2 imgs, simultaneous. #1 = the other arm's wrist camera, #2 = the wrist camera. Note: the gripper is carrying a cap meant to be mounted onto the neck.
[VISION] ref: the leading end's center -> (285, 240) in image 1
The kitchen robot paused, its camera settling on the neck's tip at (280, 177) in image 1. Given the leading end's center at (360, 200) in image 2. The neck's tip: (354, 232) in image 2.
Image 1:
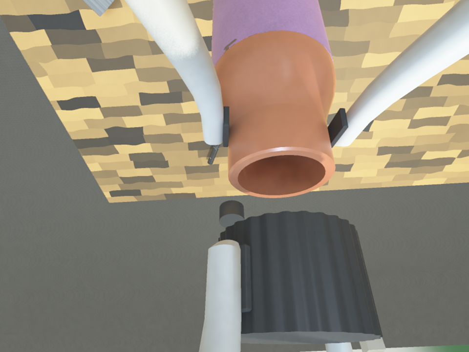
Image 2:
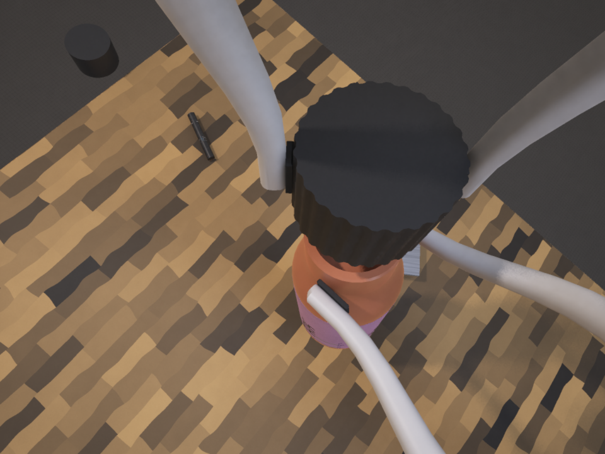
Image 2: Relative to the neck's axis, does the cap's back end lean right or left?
Right

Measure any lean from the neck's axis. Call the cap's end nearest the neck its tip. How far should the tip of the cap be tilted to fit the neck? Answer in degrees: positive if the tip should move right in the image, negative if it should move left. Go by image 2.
+5°

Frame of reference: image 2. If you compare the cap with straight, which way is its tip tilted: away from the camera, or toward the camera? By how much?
Away from the camera, 2 degrees

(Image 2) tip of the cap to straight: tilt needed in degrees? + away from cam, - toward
-2°

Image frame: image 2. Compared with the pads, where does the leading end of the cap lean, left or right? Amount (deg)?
0 deg

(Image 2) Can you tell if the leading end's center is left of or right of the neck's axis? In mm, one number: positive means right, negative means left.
-0.1
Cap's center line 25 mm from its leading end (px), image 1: (293, 324)
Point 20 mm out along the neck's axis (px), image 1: (286, 230)
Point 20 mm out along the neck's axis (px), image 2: (359, 207)
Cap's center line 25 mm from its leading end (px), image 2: (378, 158)
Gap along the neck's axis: 23.5 mm
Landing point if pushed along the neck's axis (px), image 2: (354, 230)
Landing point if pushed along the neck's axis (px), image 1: (279, 178)

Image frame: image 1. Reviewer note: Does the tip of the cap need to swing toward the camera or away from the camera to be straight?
The tip needs to swing 6° toward the camera.

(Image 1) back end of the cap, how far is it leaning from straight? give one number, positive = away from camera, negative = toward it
-6°
